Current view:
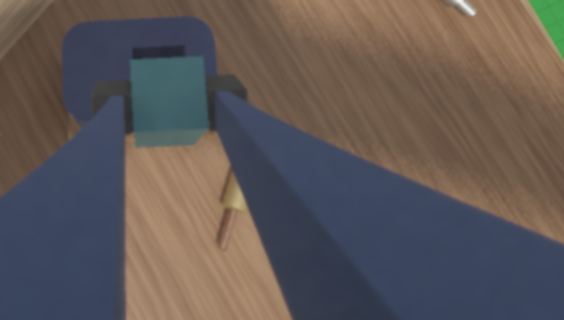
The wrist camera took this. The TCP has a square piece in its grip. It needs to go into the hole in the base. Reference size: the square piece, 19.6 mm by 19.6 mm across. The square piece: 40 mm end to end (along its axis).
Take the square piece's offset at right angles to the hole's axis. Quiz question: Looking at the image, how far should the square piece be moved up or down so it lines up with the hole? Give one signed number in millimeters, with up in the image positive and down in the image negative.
+19.8 mm
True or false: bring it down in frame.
False
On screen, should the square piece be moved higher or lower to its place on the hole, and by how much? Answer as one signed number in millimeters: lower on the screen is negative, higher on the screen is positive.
+19.8 mm
